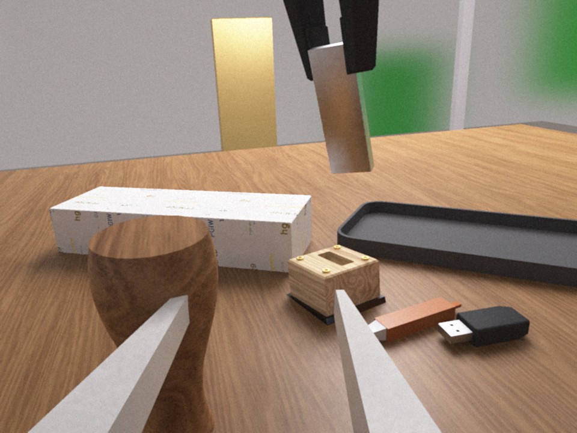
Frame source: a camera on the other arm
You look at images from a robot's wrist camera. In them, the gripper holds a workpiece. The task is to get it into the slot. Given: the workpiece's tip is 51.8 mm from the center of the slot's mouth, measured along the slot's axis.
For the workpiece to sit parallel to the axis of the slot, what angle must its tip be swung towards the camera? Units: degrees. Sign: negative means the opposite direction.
11
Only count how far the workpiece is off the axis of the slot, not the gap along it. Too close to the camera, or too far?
Too close.
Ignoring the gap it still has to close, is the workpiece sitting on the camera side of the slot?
Yes
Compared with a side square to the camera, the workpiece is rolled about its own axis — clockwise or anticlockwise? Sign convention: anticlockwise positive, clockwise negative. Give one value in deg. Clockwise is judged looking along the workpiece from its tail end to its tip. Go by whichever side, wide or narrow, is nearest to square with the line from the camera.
-20
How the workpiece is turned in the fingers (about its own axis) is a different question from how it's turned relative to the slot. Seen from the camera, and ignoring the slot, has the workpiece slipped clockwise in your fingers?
No
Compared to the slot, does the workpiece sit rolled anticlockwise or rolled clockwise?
Anticlockwise
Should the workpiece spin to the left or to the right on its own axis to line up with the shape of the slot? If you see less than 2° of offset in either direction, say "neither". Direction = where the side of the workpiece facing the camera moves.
Left
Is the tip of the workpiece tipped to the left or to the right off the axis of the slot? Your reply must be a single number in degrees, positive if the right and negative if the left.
7
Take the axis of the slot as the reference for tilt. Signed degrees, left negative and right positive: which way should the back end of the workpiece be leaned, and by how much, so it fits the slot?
+7°
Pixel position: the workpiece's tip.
[352, 170]
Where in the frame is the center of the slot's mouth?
[335, 258]
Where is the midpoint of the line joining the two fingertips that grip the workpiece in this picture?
[340, 75]
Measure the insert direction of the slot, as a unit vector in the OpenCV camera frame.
[0.08, 0.96, 0.27]
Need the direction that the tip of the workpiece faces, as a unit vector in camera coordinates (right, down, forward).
[0.22, 0.88, 0.42]
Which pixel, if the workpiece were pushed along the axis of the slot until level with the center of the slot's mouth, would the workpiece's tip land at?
[356, 258]
